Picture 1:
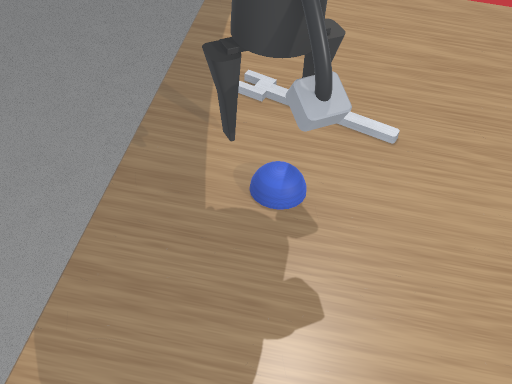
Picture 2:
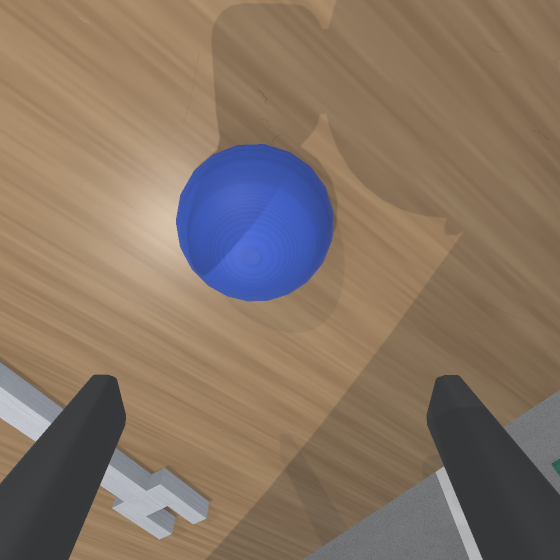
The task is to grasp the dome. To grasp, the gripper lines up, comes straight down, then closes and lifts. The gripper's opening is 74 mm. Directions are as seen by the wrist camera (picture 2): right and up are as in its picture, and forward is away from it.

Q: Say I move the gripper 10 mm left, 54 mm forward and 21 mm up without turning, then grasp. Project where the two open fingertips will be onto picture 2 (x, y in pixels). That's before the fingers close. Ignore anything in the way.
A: (153, 297) and (350, 298)

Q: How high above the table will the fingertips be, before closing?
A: 8 mm

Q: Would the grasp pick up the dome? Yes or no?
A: No

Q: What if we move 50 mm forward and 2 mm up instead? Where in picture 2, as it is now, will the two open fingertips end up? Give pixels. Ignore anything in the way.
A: (177, 352) and (378, 352)

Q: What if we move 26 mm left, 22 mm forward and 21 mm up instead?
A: (62, 305) and (314, 305)

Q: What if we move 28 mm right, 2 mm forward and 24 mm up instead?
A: (240, 296) and (542, 297)

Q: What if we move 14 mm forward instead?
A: (142, 382) and (411, 383)

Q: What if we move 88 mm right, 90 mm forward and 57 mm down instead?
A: (386, 462) and (543, 462)

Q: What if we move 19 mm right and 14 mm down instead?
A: (201, 455) and (510, 454)

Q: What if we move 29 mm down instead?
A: (121, 520) and (430, 519)
